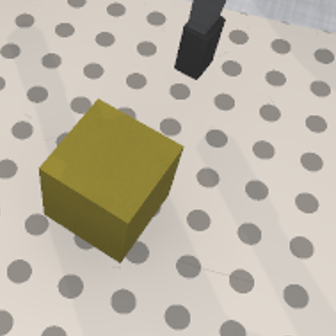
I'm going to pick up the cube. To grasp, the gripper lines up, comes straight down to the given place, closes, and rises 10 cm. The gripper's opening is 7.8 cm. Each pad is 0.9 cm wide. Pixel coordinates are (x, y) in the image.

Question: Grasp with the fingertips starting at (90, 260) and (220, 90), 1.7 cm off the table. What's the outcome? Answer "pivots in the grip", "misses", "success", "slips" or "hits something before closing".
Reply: success
